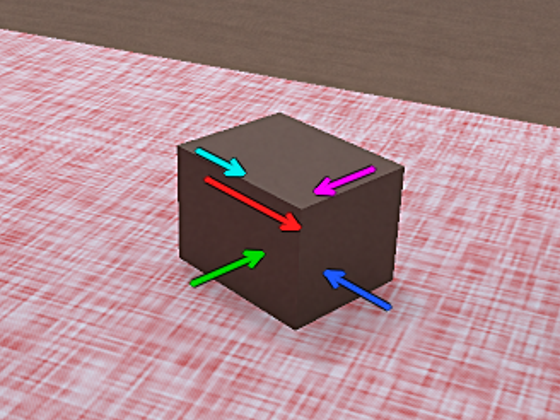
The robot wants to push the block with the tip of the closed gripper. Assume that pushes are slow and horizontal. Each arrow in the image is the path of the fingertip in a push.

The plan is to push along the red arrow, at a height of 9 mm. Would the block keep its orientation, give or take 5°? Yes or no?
No
